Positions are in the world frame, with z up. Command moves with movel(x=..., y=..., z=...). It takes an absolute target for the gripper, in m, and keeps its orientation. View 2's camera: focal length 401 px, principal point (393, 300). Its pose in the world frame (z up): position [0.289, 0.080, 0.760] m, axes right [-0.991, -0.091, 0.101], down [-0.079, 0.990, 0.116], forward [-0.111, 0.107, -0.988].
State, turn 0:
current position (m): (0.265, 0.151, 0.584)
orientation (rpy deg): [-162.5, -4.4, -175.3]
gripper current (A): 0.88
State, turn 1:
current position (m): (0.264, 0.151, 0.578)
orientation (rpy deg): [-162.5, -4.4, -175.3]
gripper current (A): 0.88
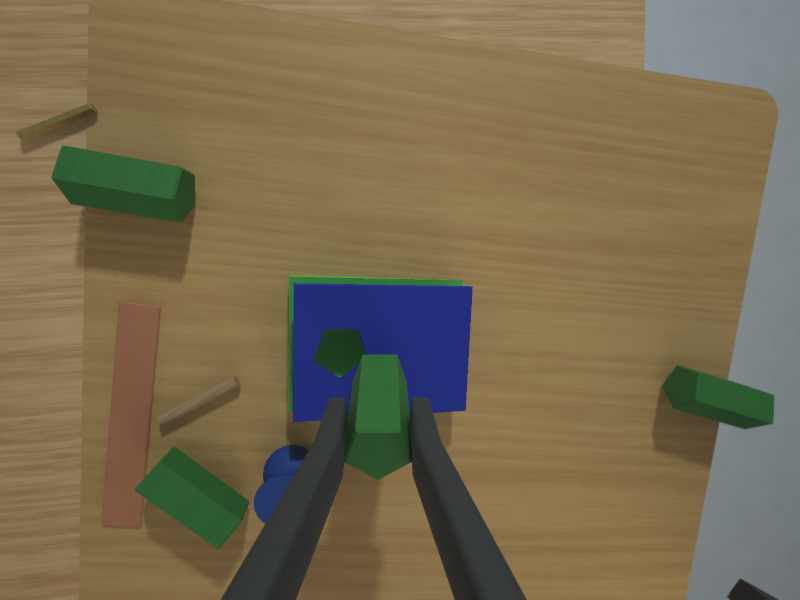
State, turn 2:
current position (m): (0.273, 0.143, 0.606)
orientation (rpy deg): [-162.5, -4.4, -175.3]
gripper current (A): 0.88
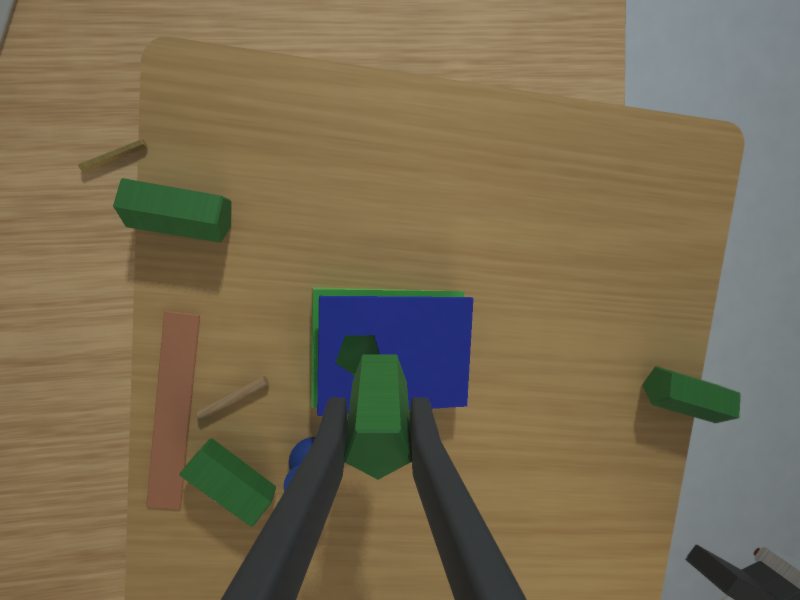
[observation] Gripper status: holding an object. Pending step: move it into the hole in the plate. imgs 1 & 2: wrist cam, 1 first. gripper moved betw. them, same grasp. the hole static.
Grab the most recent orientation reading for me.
[-162.5, -4.4, -175.3]

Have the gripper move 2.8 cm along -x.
movel(x=0.245, y=0.143, z=0.606)
